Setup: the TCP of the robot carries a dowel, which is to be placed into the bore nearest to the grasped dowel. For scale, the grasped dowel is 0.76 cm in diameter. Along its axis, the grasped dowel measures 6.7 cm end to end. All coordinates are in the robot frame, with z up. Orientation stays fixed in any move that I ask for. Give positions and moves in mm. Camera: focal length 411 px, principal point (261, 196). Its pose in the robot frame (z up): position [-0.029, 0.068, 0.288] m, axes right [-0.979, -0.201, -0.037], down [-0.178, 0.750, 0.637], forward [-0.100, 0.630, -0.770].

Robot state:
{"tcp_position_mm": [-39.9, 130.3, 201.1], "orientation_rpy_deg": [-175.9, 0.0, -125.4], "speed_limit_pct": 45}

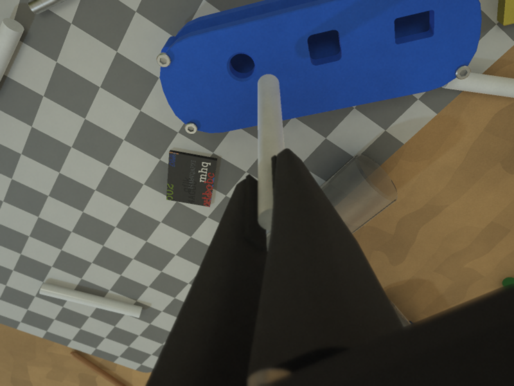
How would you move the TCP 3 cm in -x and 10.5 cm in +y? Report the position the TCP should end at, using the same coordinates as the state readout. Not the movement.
[-69.9, 235.3, 201.1]
